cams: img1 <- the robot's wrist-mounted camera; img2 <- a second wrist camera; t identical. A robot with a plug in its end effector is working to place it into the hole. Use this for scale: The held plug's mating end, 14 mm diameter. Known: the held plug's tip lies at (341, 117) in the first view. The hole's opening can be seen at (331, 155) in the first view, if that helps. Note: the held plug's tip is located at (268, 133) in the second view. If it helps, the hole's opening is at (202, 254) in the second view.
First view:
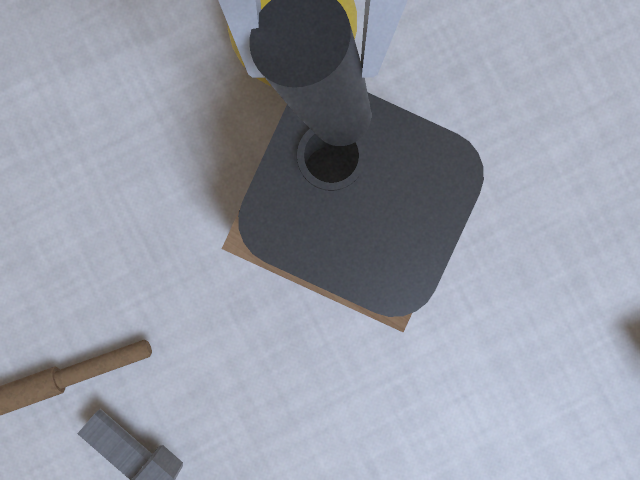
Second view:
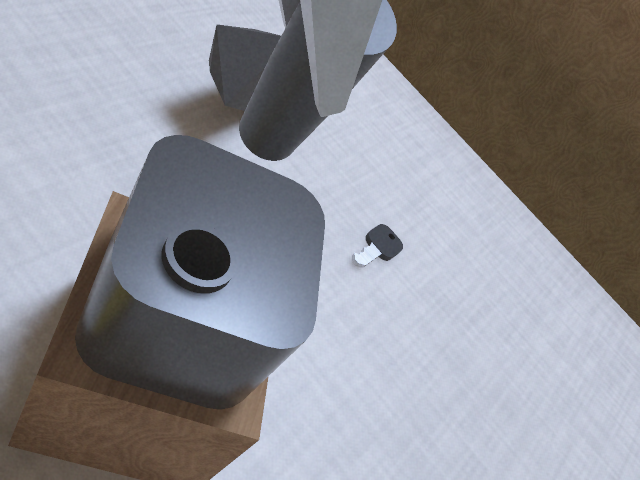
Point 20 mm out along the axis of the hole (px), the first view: (333, 144)
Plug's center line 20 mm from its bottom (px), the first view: (321, 79)
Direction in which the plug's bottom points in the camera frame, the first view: [0.21, 0.13, 0.97]
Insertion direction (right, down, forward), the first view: [0.00, 0.00, 1.00]
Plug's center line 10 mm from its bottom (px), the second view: (287, 106)
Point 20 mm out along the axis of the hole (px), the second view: (233, 206)
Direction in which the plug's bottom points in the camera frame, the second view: [-0.40, 0.36, 0.84]
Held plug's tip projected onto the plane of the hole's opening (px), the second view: (194, 251)
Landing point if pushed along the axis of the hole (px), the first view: (334, 147)
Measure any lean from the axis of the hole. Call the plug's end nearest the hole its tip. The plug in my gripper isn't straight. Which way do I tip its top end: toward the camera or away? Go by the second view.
Away from the camera.
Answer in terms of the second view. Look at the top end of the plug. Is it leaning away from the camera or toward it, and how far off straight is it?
Toward the camera, 14 degrees
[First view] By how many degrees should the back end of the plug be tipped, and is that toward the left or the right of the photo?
12°, toward the right.
